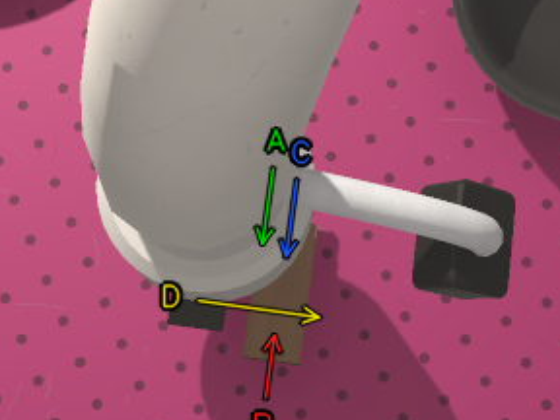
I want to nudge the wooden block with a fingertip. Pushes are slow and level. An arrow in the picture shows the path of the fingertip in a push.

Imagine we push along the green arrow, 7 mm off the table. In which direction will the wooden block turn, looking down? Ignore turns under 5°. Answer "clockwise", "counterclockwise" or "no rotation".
counterclockwise

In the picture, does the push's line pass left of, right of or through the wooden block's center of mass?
Left of it

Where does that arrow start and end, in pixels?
From [273, 167] to [262, 243]
